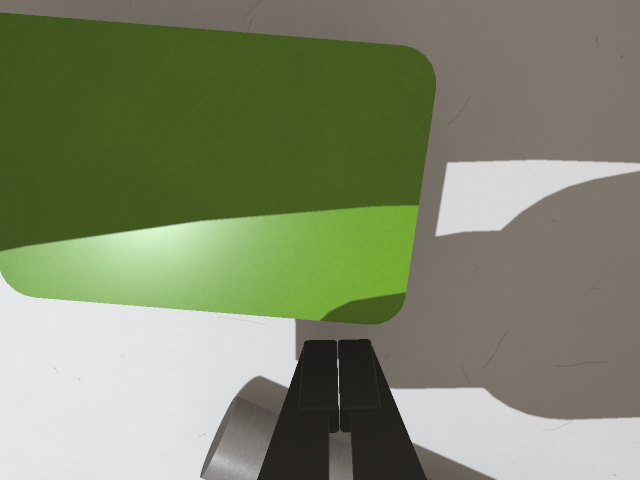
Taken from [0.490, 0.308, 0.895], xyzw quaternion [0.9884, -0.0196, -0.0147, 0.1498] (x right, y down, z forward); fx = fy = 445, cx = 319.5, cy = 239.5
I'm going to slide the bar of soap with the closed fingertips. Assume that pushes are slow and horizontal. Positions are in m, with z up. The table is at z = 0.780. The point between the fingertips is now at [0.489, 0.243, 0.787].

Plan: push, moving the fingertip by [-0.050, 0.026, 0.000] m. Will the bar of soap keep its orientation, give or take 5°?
No.

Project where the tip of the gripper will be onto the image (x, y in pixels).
[142, 266]

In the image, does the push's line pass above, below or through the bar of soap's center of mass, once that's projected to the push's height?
Below it
